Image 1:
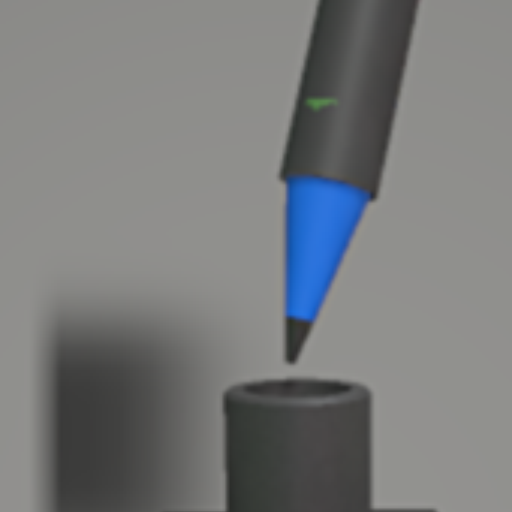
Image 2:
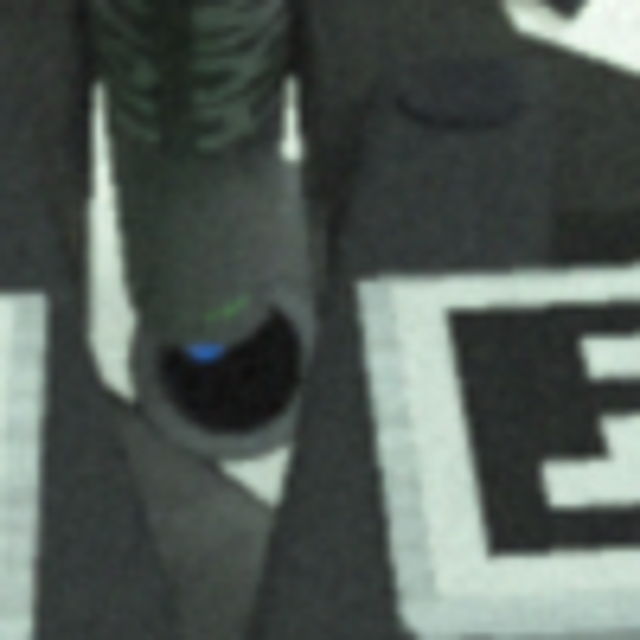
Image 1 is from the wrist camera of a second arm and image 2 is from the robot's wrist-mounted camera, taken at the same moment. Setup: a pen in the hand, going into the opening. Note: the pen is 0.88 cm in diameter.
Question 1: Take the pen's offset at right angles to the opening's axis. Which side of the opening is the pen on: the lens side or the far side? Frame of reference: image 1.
the far side

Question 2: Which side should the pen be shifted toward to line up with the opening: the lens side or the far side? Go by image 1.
the lens side

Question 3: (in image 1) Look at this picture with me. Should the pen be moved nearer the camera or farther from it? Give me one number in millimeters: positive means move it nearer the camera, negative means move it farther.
+1.6 mm

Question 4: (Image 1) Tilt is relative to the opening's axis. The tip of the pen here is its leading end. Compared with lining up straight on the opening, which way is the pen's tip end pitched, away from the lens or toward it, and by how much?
Toward the lens, 10°

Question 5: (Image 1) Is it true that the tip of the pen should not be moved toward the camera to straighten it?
Yes

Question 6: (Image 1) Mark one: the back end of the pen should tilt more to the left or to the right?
left
